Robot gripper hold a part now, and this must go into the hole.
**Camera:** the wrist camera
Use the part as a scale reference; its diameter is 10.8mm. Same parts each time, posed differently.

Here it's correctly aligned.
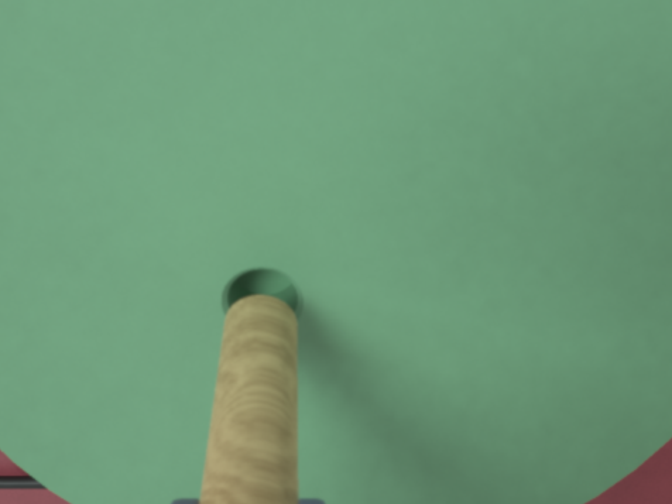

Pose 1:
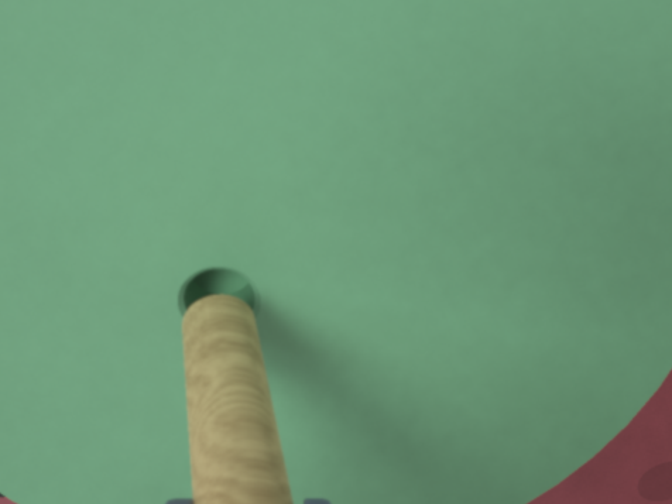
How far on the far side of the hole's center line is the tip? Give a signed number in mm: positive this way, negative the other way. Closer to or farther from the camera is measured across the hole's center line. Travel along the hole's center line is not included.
0.0

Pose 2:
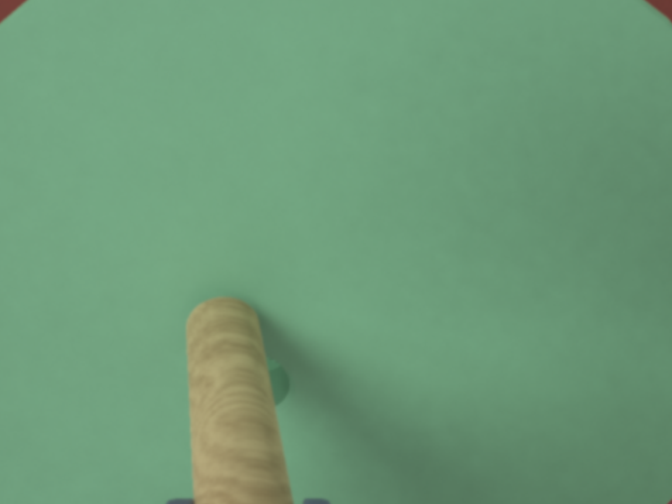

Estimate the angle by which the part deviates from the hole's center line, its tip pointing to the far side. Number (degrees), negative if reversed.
1

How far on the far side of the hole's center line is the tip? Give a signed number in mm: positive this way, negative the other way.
-12.2

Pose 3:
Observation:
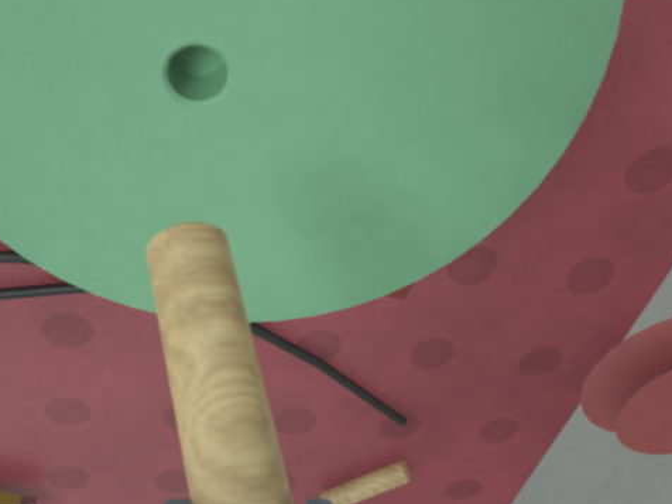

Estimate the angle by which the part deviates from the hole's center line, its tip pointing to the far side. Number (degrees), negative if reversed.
-18

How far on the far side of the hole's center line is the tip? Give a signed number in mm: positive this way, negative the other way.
-2.1

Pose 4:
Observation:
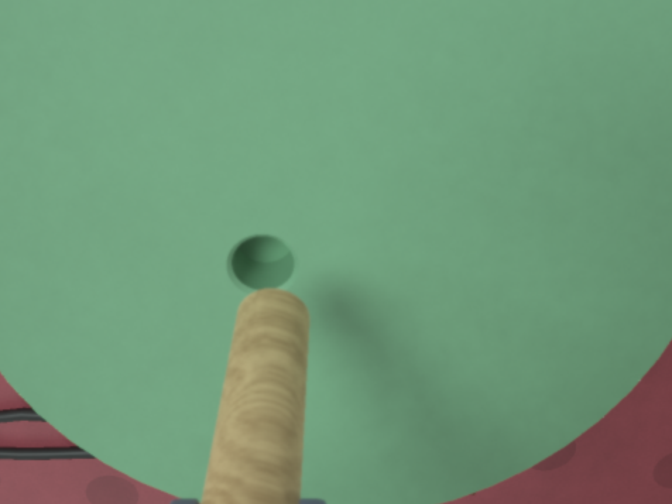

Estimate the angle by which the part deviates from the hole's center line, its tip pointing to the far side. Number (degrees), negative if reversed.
-2

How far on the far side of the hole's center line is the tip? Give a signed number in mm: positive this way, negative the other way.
-4.3

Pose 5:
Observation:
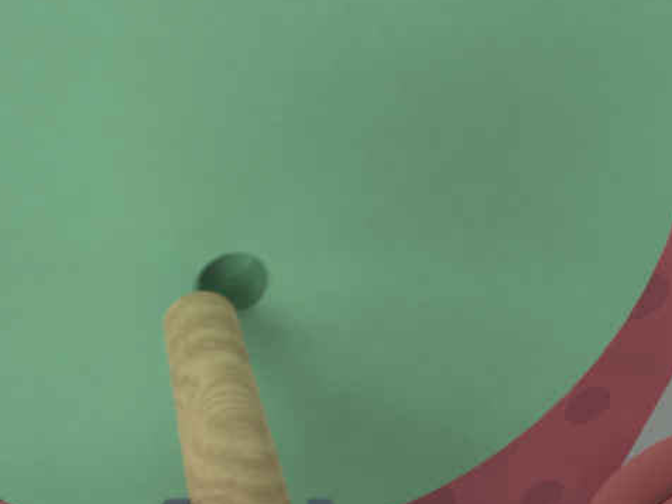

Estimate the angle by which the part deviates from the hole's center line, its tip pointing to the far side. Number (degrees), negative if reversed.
1

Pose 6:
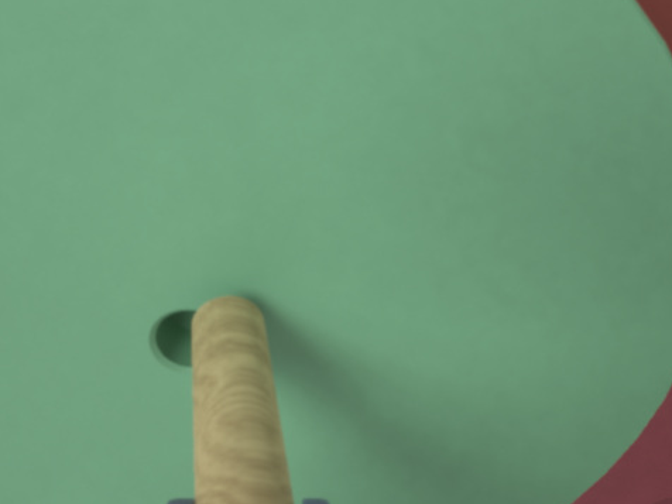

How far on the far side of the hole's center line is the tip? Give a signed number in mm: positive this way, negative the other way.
-6.9

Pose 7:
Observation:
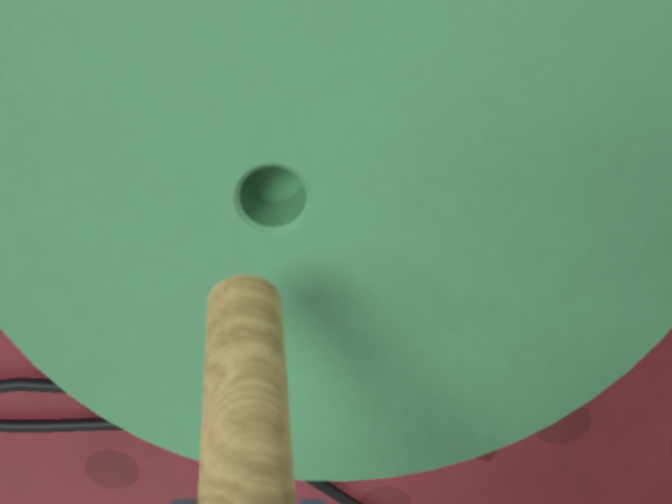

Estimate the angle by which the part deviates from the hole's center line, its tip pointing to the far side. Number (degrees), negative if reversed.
-6

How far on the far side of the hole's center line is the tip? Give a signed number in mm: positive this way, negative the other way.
7.1
